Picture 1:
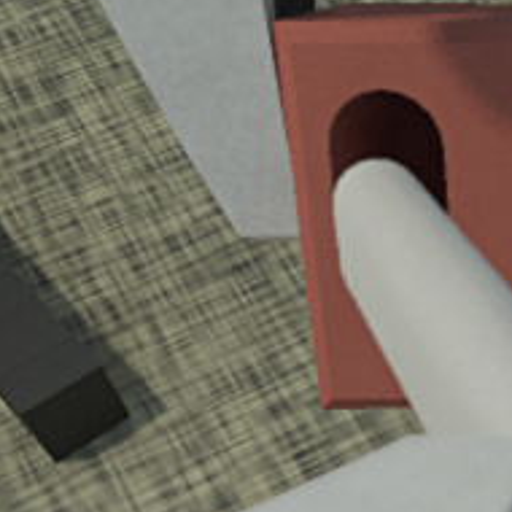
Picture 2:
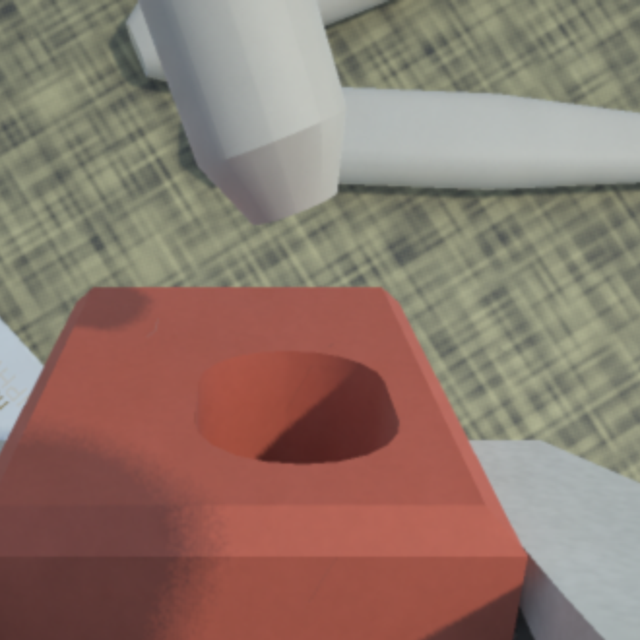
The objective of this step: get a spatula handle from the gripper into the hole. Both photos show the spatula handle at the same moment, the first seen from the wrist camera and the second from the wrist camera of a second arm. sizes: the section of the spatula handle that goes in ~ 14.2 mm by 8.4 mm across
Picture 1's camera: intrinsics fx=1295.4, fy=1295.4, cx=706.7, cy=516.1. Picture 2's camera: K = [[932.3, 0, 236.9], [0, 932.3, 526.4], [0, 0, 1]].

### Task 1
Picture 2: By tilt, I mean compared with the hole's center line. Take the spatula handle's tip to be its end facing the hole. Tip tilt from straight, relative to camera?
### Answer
3.2° toward the camera.
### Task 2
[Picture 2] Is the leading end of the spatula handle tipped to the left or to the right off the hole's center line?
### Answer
right
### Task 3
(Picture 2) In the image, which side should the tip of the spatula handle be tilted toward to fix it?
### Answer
Left
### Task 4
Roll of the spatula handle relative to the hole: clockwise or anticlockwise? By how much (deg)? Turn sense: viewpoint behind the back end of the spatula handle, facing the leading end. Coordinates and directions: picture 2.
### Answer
anticlockwise, 0.7°
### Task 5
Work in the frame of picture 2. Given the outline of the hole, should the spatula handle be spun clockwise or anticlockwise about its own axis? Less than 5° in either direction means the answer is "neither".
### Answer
neither
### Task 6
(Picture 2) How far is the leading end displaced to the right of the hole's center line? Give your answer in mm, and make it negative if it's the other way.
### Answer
0
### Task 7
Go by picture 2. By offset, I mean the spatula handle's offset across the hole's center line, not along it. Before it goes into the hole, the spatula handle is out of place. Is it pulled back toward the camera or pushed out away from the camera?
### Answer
Pushed out
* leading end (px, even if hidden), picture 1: (374, 222)
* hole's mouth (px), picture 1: (389, 177)
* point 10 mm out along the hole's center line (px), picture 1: (371, 194)
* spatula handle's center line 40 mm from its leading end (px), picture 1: (472, 367)
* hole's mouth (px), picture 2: (294, 400)
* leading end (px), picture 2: (292, 203)
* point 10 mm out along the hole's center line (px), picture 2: (299, 234)
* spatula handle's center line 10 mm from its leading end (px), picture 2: (232, 20)
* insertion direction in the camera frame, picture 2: [0.00, 0.86, 0.50]
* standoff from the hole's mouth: 11 mm
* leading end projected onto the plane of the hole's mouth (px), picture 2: (287, 384)
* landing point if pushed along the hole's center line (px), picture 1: (394, 201)
